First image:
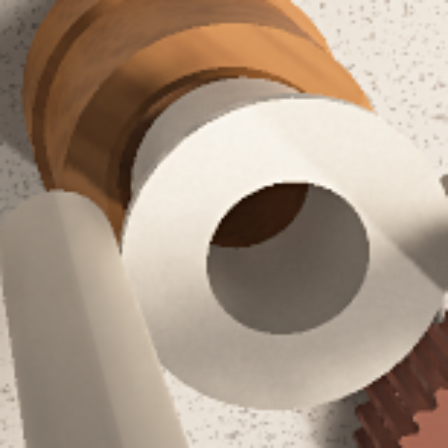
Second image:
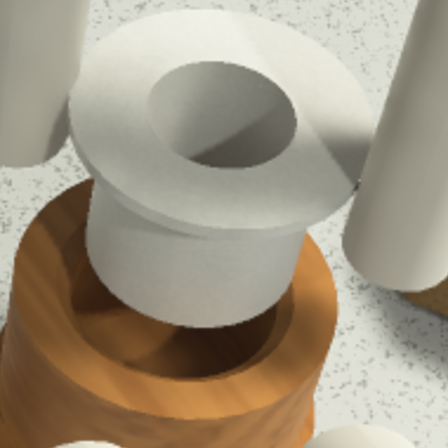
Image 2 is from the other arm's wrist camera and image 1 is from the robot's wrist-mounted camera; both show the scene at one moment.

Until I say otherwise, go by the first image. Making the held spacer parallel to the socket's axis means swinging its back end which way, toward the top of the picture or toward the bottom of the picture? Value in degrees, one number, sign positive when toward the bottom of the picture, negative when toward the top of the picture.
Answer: 0.1
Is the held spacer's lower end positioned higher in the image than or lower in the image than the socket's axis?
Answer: higher
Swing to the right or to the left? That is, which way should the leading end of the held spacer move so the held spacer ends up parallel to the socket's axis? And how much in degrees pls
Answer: left, 0.2 deg
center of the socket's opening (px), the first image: (224, 182)
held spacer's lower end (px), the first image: (238, 181)
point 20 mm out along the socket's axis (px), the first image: (259, 239)
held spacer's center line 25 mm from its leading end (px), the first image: (287, 257)
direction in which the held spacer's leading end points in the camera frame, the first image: [-0.05, -0.26, 0.96]
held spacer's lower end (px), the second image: (190, 244)
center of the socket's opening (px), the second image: (174, 286)
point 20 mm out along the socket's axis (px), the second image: (197, 189)
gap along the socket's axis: 6 mm
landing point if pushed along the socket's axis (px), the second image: (183, 274)
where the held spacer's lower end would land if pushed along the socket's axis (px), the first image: (228, 165)
